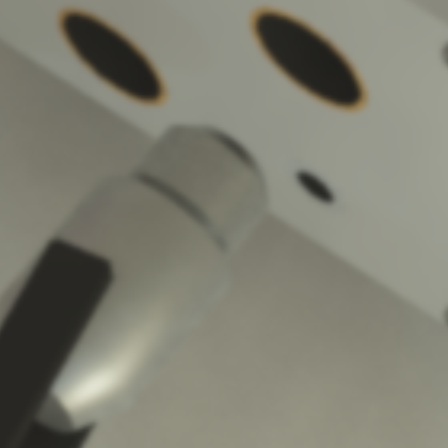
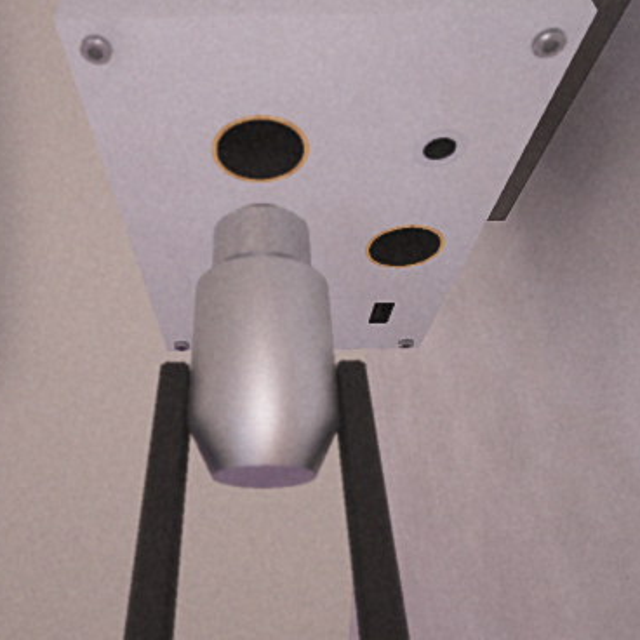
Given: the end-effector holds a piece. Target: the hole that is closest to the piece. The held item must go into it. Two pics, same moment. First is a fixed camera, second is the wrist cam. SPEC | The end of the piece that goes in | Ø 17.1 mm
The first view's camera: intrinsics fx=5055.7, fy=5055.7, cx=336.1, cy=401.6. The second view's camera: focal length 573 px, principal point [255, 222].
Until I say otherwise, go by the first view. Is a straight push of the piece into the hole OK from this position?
Yes. It's lined up and straight, so push it straight in.
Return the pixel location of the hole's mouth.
[308, 59]
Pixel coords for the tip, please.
[228, 156]
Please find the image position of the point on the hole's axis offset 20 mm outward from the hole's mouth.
[218, 167]
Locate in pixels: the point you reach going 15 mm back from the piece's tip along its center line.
[159, 238]
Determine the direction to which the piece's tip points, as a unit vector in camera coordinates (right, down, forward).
[0.59, -0.73, 0.34]
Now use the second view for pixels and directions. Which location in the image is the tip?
[261, 223]
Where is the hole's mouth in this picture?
[260, 151]
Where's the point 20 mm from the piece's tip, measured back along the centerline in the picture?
[262, 324]
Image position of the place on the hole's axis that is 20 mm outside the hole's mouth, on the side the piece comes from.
[261, 233]
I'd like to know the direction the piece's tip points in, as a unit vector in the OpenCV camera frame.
[0.00, -0.81, 0.59]
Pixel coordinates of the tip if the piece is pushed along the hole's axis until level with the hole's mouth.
[260, 150]
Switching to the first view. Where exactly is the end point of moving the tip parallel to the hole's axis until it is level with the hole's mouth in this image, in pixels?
[309, 60]
